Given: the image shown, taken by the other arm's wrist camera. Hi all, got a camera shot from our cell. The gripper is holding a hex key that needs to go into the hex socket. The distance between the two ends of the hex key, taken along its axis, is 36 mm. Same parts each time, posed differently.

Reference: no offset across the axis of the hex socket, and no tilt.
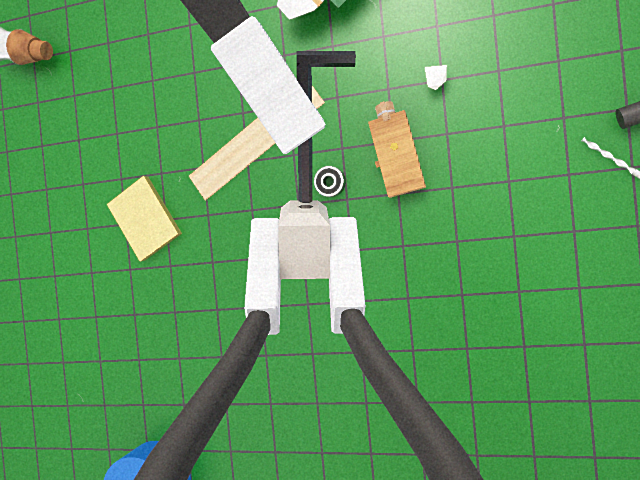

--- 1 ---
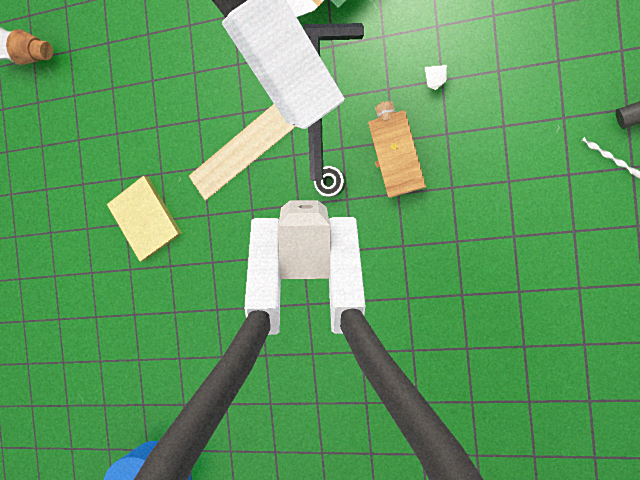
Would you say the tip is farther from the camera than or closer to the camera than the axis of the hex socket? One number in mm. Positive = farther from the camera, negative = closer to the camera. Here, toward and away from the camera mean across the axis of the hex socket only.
-1
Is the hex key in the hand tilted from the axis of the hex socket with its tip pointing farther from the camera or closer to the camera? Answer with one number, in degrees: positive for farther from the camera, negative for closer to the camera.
+2.3
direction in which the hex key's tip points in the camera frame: [0.03, 0.94, 0.34]

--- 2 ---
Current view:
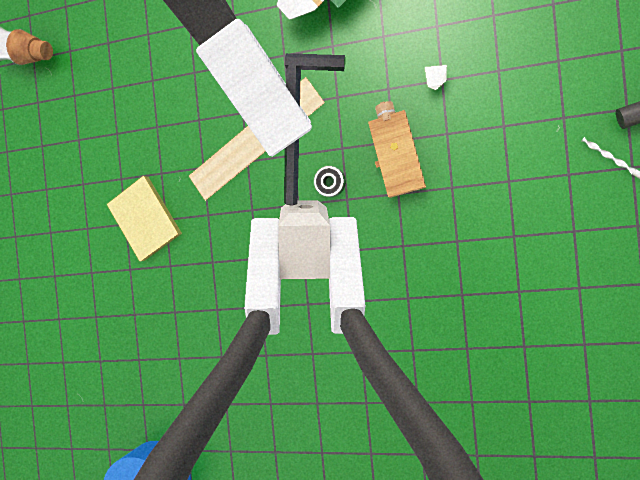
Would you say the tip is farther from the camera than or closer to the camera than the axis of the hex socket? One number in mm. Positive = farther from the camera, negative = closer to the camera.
0
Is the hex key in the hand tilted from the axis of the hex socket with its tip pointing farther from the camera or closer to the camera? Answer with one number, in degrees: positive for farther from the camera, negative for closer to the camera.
0.0
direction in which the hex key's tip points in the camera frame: [-0.04, 0.95, 0.30]

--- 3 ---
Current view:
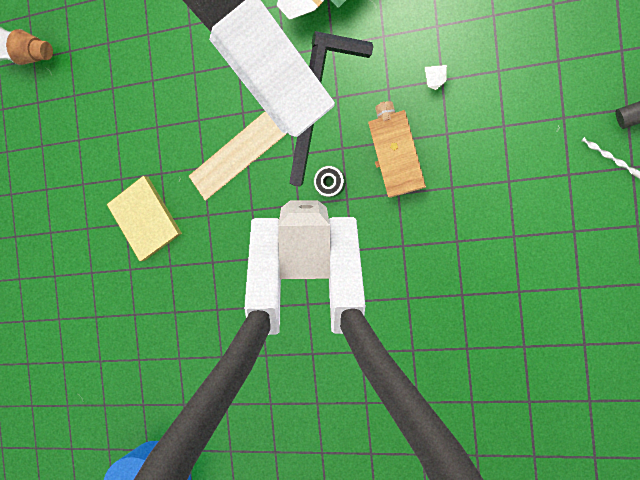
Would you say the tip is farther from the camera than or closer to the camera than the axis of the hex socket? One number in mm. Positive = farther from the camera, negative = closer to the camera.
0
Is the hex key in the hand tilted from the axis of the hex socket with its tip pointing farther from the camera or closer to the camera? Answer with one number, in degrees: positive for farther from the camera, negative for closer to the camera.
+5.4
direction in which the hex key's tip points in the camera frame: [-0.18, 0.91, 0.37]

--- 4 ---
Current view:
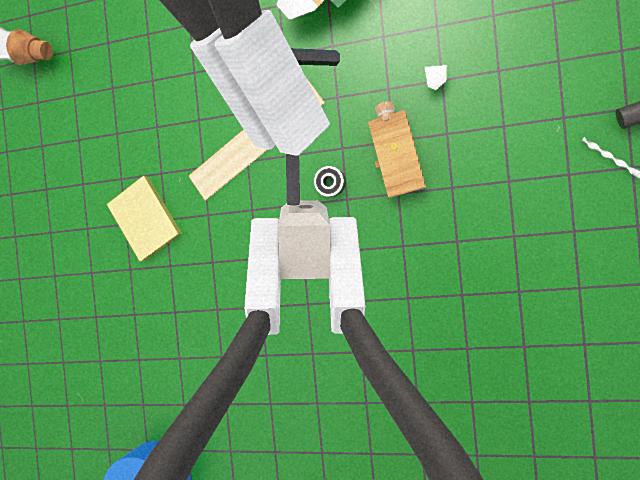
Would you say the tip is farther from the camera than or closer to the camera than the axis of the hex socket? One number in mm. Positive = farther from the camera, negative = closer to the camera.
-5
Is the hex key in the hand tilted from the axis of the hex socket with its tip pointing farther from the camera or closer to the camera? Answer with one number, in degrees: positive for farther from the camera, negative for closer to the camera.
-2.9
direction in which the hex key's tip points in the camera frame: [0.00, 0.97, 0.25]

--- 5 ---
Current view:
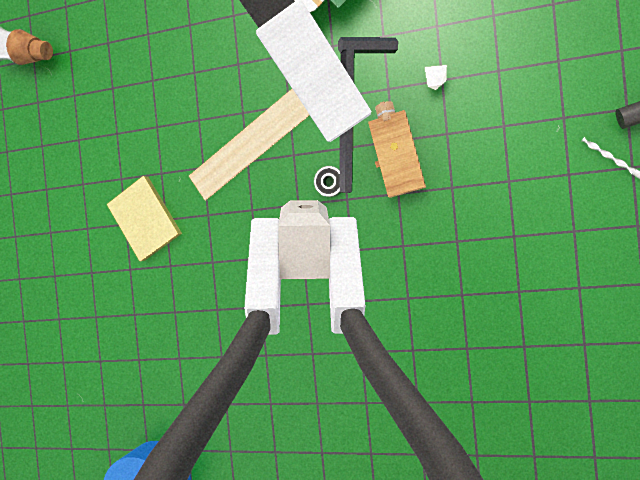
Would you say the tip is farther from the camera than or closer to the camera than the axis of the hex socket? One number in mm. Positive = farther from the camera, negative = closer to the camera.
-1
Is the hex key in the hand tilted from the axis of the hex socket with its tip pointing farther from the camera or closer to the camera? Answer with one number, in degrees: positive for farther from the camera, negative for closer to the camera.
+1.7
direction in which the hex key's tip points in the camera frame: [0.00, 0.95, 0.32]

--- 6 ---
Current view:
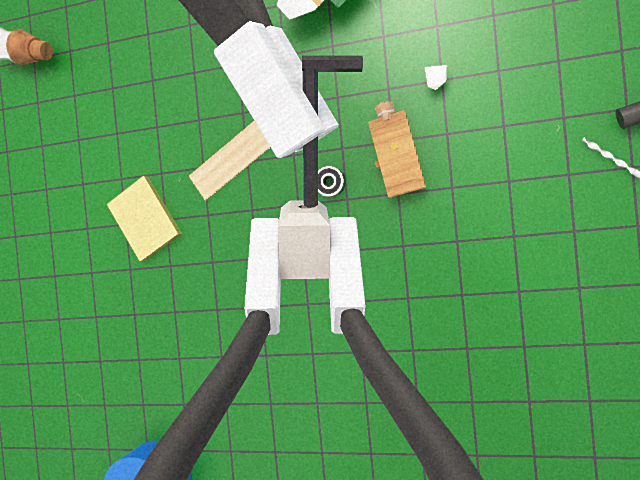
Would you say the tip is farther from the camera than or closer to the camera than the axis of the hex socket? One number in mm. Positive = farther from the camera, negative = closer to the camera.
0
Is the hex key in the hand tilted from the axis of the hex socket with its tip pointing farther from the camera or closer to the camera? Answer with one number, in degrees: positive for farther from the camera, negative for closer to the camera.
+5.1
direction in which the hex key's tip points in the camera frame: [0.00, 0.92, 0.38]

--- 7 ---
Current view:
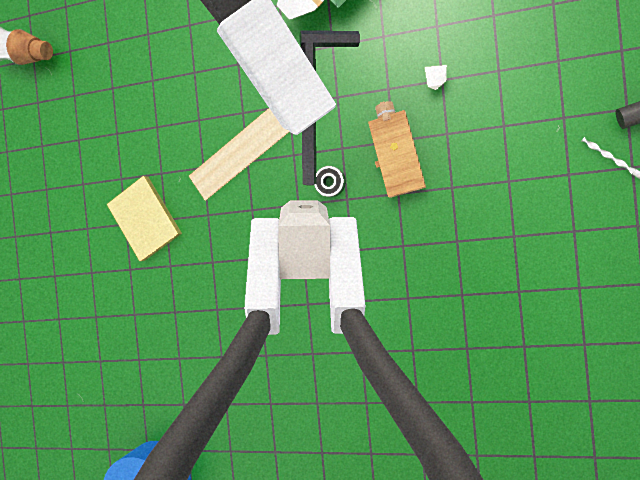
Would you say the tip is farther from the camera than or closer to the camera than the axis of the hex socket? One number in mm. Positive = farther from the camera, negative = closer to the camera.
0
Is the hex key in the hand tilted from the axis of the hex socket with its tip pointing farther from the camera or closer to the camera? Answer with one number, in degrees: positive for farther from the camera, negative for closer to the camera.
0.0
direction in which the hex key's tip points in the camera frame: [0.00, 0.96, 0.30]
